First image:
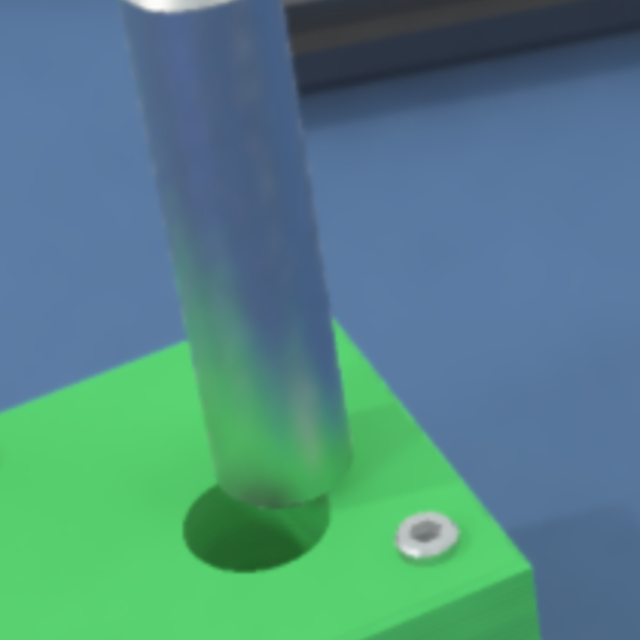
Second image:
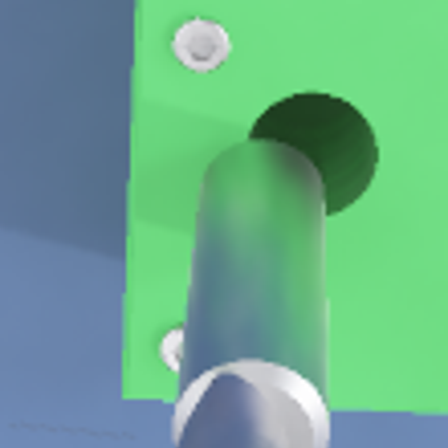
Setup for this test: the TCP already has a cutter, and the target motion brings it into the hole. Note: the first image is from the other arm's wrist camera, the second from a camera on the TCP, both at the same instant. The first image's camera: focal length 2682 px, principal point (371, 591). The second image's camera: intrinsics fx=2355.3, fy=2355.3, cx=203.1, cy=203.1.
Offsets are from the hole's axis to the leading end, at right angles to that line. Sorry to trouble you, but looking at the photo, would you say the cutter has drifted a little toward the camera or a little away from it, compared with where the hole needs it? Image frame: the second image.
away
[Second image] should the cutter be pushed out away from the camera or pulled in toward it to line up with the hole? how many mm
pulled in toward the camera, 3 mm
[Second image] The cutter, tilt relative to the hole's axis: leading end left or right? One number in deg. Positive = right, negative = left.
+1
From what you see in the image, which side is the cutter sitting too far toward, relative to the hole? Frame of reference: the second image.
The left
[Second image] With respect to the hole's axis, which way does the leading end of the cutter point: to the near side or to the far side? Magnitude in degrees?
1° to the near side
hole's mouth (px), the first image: (256, 520)
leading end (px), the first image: (285, 471)
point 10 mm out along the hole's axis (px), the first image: (234, 416)
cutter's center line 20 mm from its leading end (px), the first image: (245, 250)
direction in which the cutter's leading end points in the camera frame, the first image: [0.12, 0.74, 0.66]
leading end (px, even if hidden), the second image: (261, 193)
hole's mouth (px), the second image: (311, 155)
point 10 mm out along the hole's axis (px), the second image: (314, 198)
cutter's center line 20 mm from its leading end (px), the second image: (257, 293)
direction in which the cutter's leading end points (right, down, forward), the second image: [0.04, -0.38, 0.92]
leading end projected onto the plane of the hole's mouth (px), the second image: (261, 192)
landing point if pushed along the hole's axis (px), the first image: (286, 474)
